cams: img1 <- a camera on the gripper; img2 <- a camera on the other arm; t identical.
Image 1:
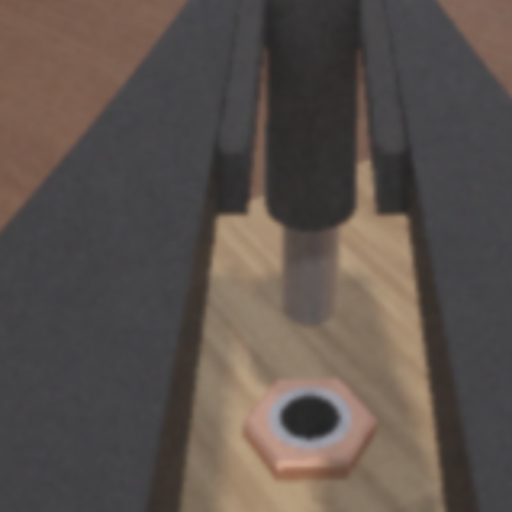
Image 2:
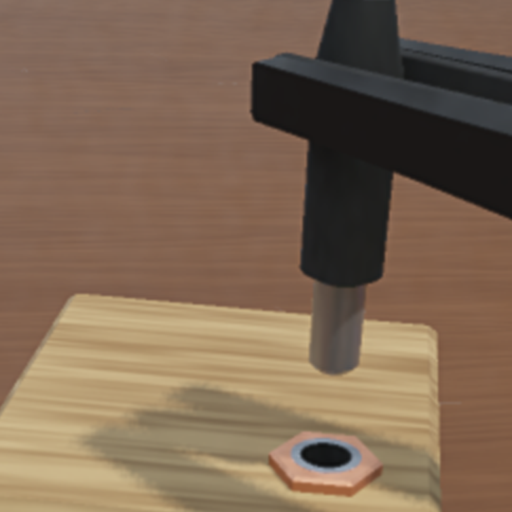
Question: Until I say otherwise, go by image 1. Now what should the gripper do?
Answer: It's lined up and straight, so slide it straight in.
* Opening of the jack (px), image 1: (309, 417)
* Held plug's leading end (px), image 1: (310, 313)
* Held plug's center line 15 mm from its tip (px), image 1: (311, 164)
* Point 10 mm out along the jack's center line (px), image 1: (309, 321)
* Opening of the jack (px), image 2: (326, 455)
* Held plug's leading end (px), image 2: (333, 367)
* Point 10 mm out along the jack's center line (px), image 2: (332, 374)
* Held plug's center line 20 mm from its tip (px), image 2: (348, 183)
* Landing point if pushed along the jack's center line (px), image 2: (326, 455)
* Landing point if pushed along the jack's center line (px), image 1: (310, 417)

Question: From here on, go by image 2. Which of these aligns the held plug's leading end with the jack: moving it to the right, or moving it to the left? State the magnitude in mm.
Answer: 0 mm
